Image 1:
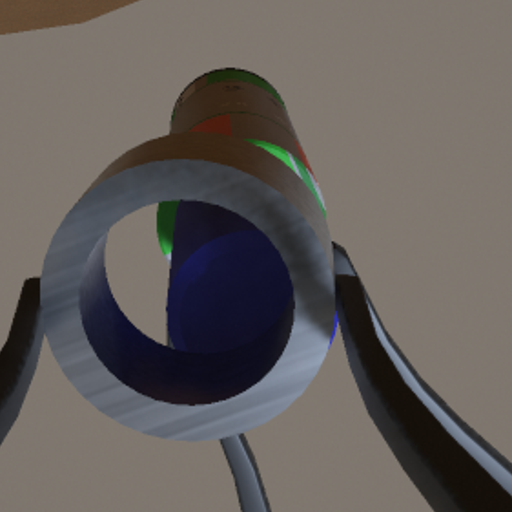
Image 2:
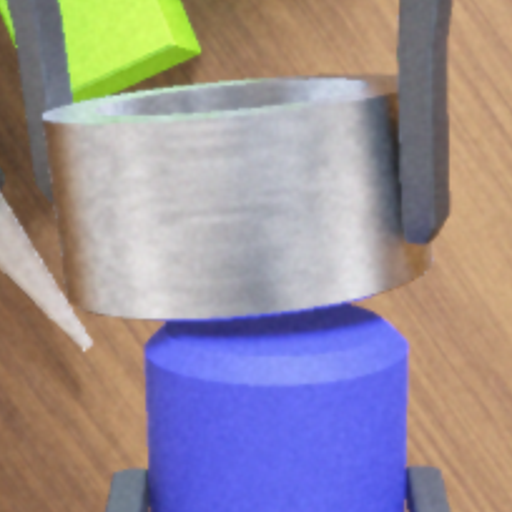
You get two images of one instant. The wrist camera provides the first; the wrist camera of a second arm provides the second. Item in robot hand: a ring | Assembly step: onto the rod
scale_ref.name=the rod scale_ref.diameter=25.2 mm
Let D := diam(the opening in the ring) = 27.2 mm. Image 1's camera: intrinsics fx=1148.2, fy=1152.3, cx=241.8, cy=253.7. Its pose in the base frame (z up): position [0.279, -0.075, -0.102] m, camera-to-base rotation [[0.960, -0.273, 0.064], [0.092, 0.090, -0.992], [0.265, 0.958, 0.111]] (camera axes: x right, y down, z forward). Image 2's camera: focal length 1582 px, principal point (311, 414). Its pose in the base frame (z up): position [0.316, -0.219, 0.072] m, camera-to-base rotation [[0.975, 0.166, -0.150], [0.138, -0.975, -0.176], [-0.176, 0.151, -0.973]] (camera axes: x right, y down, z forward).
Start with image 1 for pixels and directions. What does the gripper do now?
Tilt the ring's back end 5° right, pivoting on its leading end. Shift the ring 7.0 mm right and 9.4 mm farther from the camera. Then guide it straight on.
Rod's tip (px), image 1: (253, 318)
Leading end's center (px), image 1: (200, 262)
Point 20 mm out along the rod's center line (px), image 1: (259, 371)
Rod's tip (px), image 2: (276, 324)
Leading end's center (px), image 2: (250, 276)
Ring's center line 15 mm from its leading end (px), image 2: (235, 128)
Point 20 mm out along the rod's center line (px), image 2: (274, 112)
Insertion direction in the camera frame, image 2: [0.00, 0.95, 0.32]
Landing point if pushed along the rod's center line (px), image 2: (250, 294)
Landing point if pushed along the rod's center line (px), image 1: (200, 258)
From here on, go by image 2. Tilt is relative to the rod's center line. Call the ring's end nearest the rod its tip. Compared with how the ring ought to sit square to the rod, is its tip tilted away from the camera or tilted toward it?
Toward it
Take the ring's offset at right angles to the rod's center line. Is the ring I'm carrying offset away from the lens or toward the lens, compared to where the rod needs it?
It's offset away from the lens.
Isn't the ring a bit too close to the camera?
No
